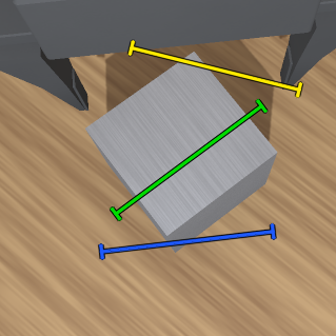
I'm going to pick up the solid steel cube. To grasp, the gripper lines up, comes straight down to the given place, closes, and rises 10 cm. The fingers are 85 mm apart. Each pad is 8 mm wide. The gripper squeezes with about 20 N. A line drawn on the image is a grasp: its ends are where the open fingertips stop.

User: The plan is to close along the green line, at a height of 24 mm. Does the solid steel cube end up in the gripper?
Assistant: Yes
